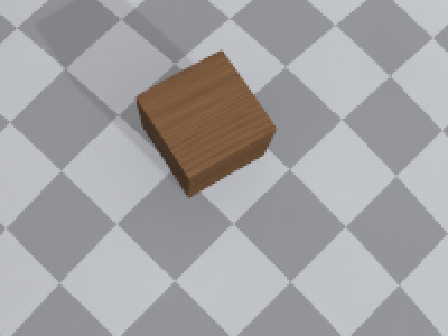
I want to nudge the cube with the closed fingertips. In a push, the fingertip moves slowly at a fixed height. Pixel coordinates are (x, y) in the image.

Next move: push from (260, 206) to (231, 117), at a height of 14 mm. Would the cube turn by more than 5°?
Yes.
